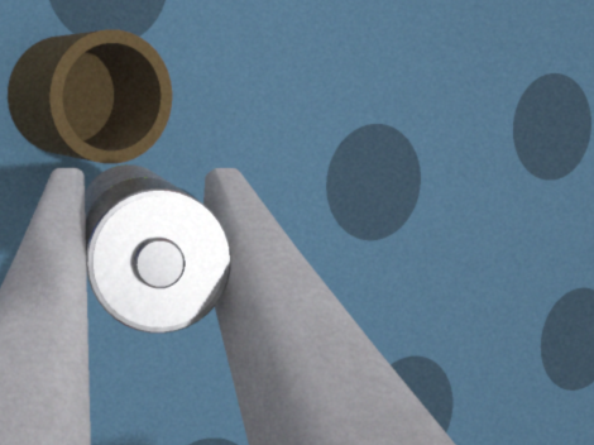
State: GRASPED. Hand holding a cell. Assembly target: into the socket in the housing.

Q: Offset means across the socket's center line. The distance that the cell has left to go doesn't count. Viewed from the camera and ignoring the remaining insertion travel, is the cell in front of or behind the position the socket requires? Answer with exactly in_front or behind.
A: behind

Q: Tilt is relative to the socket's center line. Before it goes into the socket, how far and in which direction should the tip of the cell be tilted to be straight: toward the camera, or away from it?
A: 22° toward the camera

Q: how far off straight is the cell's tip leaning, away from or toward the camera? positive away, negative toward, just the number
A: +22°

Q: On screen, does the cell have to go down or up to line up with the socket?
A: Up
